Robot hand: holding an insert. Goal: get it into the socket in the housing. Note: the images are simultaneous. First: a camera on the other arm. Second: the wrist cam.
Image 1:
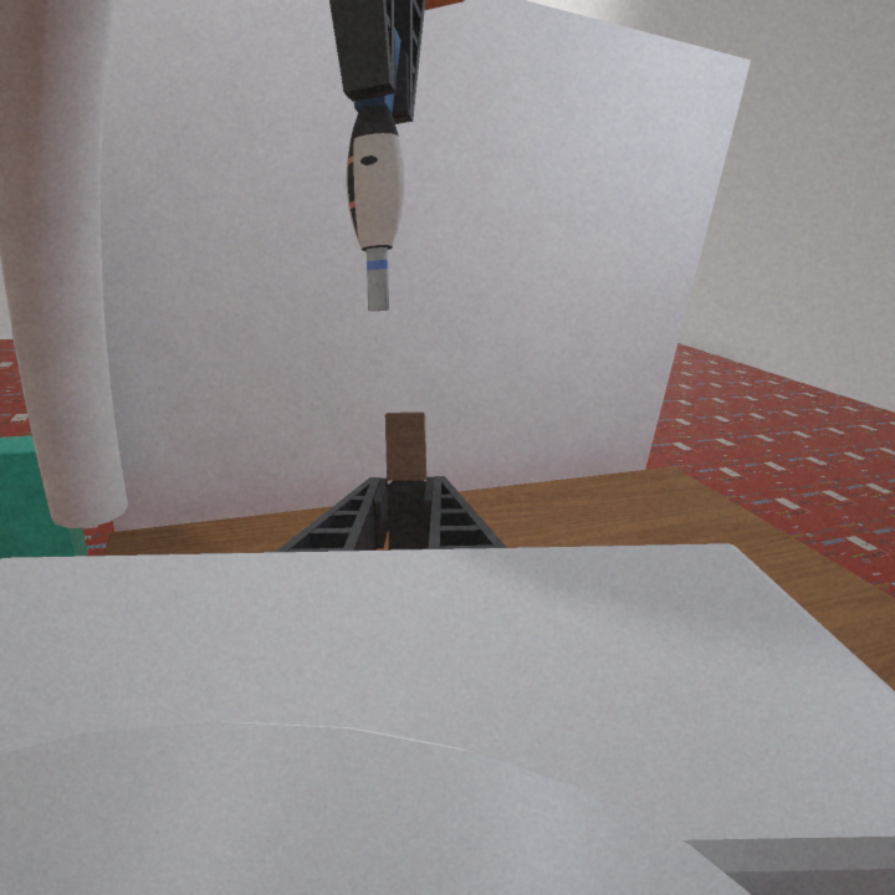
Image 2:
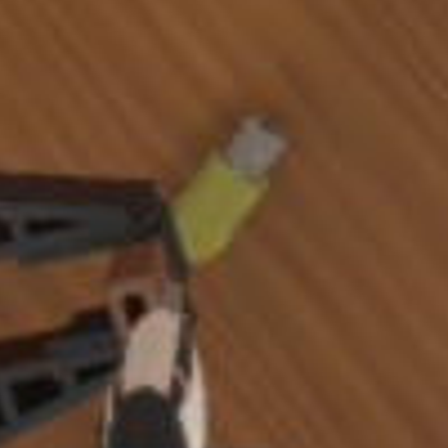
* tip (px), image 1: (378, 310)
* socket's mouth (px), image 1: (405, 412)
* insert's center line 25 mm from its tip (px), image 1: (376, 211)
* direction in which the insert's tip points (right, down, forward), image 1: [0.02, 1.00, 0.06]
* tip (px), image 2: (175, 310)
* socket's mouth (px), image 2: (138, 320)
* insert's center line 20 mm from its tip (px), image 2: (164, 376)
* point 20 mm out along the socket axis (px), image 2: (124, 377)
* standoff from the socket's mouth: 27 mm
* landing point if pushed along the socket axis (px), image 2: (187, 243)
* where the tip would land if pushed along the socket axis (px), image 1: (381, 413)
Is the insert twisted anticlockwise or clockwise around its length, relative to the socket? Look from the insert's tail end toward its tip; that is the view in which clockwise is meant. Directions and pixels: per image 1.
clockwise
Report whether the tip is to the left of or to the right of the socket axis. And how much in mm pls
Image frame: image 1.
6 mm left
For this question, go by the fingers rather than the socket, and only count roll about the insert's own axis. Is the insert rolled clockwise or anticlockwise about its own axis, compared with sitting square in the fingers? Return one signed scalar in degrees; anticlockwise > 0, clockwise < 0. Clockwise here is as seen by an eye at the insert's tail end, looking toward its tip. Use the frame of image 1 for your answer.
0
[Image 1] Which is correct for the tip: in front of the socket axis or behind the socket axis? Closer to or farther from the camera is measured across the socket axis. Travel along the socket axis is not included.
behind
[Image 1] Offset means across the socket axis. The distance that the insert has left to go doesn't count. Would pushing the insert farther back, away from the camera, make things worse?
Yes
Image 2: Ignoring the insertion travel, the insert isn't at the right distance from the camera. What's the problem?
It's too close to the camera.
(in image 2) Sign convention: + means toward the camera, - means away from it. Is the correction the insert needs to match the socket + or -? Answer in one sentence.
The correction is -.
